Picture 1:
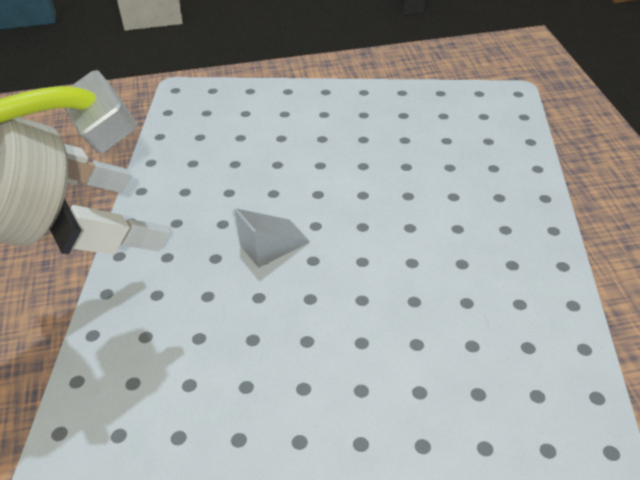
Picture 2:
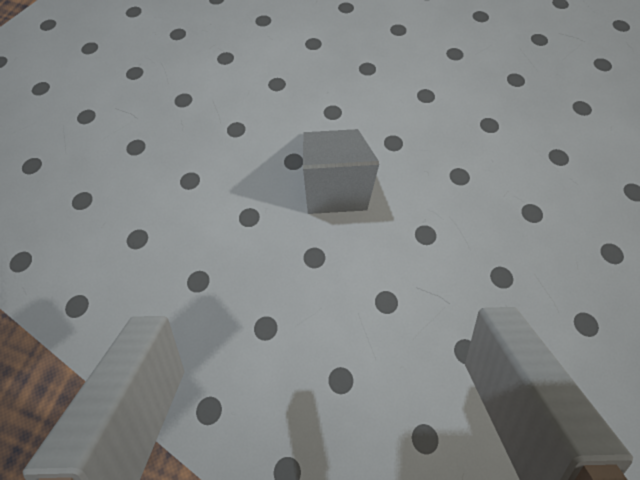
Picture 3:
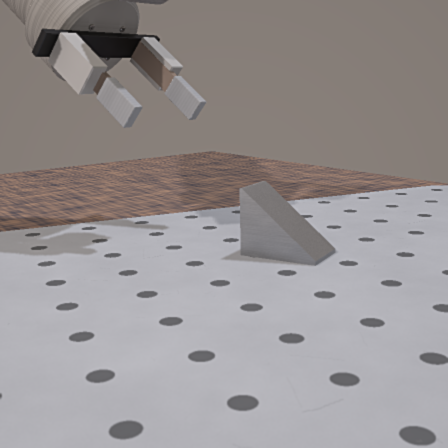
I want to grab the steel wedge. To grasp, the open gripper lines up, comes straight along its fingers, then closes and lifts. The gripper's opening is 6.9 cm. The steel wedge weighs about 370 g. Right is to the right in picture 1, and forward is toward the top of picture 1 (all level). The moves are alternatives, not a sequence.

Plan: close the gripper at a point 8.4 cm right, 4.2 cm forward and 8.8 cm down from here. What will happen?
A finger hits the table on the way in.

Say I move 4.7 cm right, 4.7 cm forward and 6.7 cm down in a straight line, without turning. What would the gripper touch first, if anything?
Nothing

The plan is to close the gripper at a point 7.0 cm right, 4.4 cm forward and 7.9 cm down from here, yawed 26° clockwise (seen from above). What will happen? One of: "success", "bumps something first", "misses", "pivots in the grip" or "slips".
slips

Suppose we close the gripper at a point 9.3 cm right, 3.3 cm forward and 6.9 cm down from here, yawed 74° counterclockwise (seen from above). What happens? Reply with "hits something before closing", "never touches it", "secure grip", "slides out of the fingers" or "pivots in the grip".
slides out of the fingers

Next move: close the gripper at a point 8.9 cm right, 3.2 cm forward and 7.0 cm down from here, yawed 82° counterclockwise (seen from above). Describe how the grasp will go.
It slips out of the fingers as they lift.

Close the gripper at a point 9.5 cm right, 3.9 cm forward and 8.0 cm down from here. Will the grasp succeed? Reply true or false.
true

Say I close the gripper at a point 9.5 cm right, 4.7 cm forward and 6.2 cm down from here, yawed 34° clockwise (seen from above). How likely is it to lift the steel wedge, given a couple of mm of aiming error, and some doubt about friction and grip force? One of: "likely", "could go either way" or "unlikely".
could go either way

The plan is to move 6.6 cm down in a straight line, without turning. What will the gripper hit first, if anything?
Nothing

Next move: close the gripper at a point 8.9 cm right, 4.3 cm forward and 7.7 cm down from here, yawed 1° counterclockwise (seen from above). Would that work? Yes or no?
Yes

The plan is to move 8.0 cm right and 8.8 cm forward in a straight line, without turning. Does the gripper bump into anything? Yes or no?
No

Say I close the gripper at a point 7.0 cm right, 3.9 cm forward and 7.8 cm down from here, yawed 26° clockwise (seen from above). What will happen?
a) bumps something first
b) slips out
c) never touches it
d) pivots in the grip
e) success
b
